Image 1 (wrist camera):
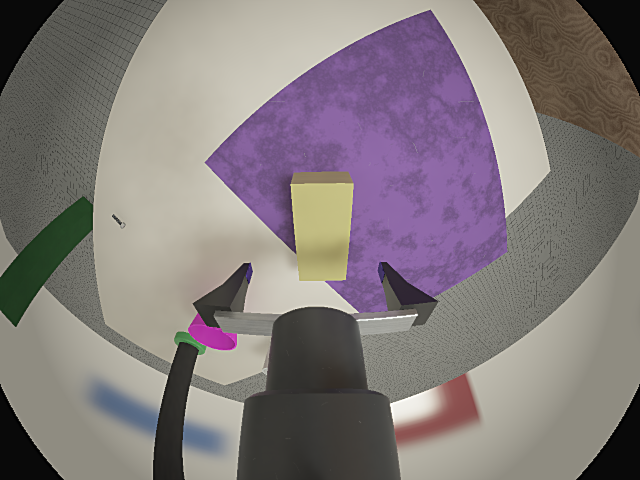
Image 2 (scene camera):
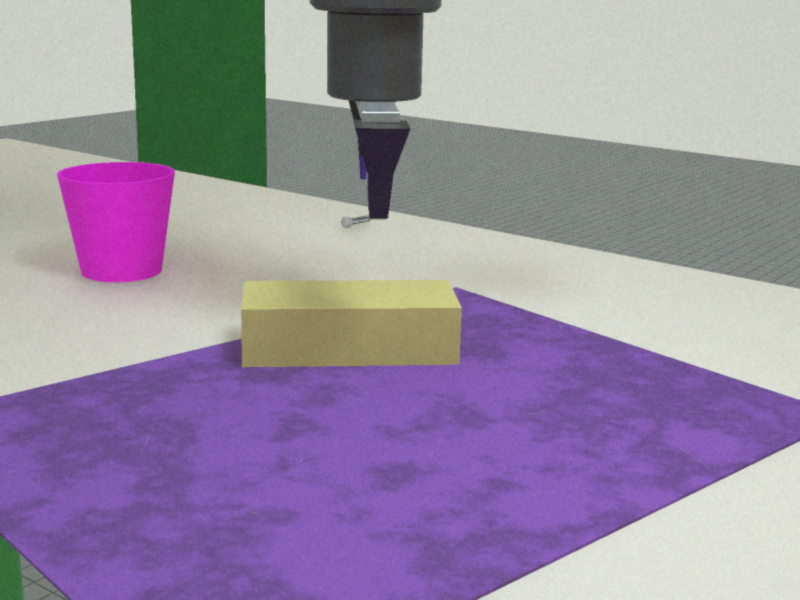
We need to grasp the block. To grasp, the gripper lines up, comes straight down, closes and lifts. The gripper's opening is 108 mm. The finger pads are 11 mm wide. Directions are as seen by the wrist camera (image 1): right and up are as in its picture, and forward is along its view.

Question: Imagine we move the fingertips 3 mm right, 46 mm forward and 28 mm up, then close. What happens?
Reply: The fingers miss it, and close on air.
